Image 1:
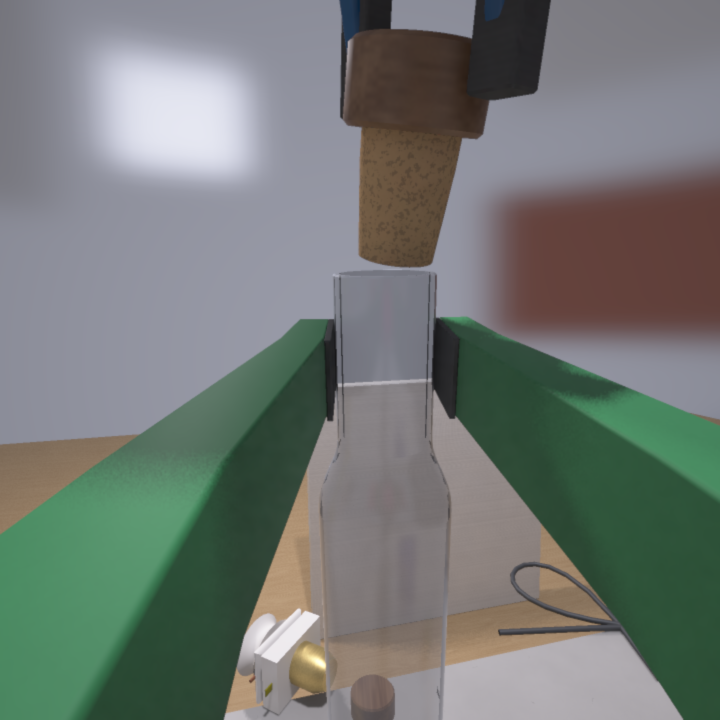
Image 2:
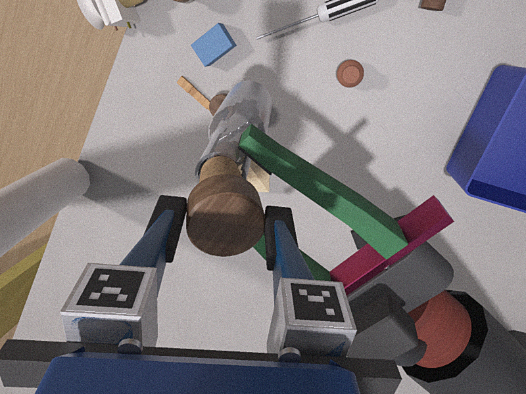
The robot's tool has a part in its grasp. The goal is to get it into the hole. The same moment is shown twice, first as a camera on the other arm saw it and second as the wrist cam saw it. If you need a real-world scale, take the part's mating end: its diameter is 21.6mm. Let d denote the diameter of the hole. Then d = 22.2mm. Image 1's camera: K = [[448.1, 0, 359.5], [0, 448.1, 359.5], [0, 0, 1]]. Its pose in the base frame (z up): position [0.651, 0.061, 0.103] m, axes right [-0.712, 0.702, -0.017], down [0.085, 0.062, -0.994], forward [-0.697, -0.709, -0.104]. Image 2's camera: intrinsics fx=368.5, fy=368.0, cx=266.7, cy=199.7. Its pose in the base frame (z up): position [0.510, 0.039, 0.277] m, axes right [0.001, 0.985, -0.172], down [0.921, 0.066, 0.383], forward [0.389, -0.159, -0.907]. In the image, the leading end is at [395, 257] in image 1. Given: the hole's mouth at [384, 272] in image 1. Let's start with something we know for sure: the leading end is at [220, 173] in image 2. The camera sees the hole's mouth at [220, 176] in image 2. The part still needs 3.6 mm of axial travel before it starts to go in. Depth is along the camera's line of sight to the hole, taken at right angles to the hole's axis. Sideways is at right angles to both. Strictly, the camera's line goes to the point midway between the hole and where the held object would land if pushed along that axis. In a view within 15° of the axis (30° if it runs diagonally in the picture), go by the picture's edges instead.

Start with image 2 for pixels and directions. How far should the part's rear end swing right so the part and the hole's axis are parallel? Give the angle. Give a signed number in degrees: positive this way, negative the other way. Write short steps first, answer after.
Leading end at [220, 173]
30 mm back along its center line: [224, 208]
If it were straight, that would be at [207, 205]
The difference has a component of 17.2 px right
At about 2.48 px/mm, that's 17.2 / 2.48 = 6.9 mm
Its rear end leans asin(6.9 / 30) = 13° that way, so its leading end points left
Final answer: -13

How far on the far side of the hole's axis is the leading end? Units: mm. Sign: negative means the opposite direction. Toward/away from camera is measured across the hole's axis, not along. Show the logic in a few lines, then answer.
Image 2: leading end at [220, 173], hole at [220, 176]
Image 1: leading end at [395, 257], hole at [384, 272]
Let g be the gap along the axis, d the offset away from image 2's camera, and s the offset to the right in image 2
s ≈ -0.7 mm
In image 2 it looks -1.2 mm out along the axis: 0.46 g + 0.89 d = -1.2
In image 1 it looks 3.8 mm out along the axis: 1.0 g - 0.03 d - 0.06 s = 3.8
Solving: g = 3.7 mm, d = -3.2 mm
Final answer: -3.2
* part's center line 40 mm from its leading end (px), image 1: [420, 64]
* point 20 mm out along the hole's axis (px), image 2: [212, 195]
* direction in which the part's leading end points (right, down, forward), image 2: [-0.17, -0.53, 0.83]
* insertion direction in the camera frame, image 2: [0.06, -0.48, 0.87]
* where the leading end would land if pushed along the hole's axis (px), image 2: [221, 170]
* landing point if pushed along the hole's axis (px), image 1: [395, 272]
